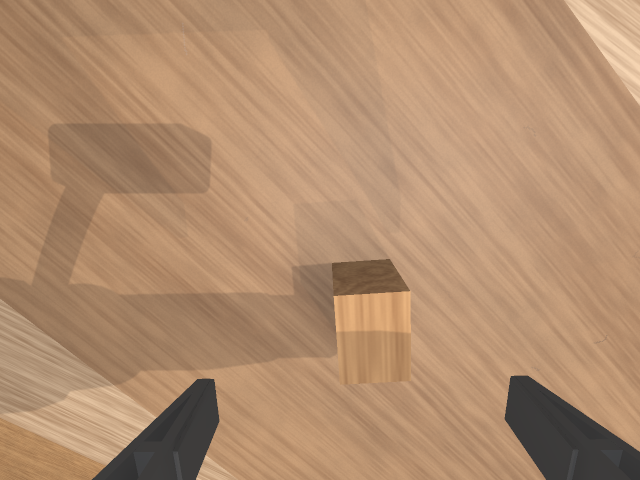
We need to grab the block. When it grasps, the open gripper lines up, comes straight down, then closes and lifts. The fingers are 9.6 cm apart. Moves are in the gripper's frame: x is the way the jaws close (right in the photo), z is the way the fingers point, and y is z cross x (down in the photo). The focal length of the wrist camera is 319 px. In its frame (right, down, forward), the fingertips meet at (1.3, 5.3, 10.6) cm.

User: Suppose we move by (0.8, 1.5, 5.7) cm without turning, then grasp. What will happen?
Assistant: It's held firmly, and lifts cleanly.

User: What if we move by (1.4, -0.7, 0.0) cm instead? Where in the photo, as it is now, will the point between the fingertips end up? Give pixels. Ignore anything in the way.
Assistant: (403, 380)

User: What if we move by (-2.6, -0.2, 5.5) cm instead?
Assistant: (297, 316)

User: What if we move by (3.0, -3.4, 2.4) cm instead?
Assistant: (434, 275)

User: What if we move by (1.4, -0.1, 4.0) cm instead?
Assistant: (381, 331)

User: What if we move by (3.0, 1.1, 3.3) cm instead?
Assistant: (419, 364)

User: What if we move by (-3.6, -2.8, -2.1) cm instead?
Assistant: (224, 368)

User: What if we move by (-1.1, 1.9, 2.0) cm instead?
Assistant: (328, 402)
